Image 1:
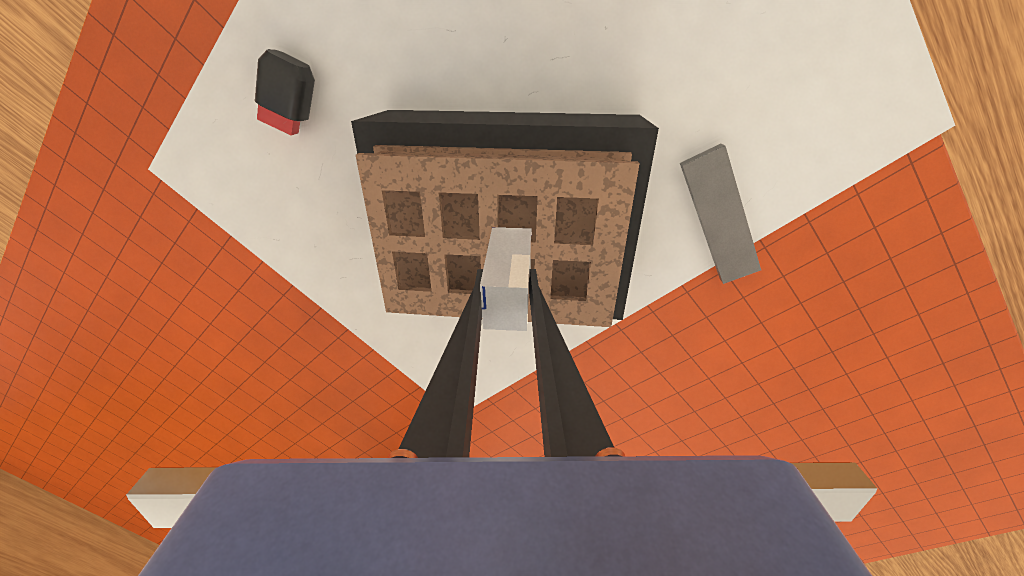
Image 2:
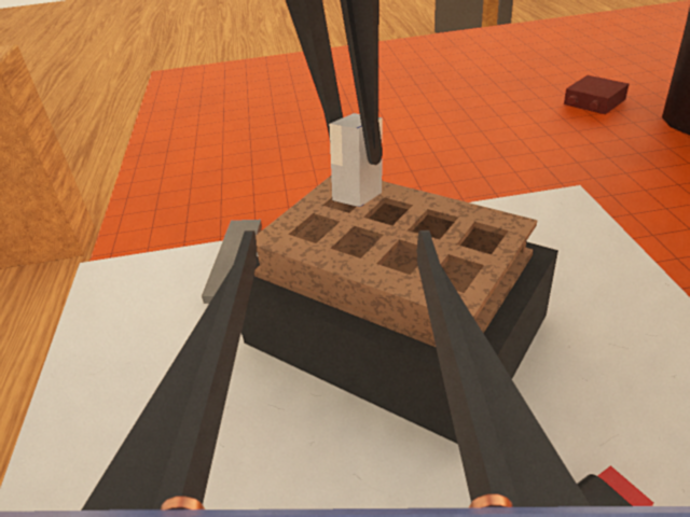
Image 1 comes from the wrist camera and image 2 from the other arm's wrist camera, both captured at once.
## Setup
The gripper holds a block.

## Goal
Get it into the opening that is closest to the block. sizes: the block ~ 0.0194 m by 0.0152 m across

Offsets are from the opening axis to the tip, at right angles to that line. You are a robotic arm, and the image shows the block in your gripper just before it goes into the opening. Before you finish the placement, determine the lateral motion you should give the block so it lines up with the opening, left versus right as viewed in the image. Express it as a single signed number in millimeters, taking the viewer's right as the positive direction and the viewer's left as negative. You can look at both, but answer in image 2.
-1.7 mm
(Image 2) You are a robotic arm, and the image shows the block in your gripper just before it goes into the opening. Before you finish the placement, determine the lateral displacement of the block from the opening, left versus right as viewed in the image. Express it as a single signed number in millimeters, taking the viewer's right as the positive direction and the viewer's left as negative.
+1.7 mm
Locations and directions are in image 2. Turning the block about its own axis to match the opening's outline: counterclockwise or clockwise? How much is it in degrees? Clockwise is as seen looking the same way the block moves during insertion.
0°
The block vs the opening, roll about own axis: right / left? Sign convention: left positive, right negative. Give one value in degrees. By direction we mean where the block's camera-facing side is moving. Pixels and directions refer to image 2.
0
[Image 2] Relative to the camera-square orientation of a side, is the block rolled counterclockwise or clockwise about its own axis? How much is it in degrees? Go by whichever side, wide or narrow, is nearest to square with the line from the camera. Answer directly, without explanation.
33° clockwise
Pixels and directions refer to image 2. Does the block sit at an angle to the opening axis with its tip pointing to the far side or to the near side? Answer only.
near side
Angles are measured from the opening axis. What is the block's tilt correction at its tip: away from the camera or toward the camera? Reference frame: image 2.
The tip needs 8° away from the camera.
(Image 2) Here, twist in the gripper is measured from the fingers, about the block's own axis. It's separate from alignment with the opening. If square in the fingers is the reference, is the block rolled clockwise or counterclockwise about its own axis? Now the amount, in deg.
1° counterclockwise
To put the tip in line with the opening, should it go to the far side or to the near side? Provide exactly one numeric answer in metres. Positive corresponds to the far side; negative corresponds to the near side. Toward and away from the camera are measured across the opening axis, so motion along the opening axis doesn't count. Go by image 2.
-0.0030
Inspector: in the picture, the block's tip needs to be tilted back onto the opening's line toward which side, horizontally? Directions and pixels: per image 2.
Right
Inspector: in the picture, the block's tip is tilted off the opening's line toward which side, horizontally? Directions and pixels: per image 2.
Left
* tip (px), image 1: (511, 248)
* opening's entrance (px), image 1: (516, 219)
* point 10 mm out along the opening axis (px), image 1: (514, 227)
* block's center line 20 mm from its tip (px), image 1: (508, 279)
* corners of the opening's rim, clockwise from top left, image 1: (497, 194), (537, 196), (535, 242), (497, 240)
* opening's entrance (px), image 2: (357, 241)
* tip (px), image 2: (357, 196)
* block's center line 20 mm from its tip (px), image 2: (356, 155)
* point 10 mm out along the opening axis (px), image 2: (356, 224)
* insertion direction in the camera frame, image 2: [0.08, 0.79, 0.61]
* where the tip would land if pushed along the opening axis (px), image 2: (360, 237)
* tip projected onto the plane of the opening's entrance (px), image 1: (517, 226)
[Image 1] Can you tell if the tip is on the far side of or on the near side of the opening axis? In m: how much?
0.0033 m to the far side
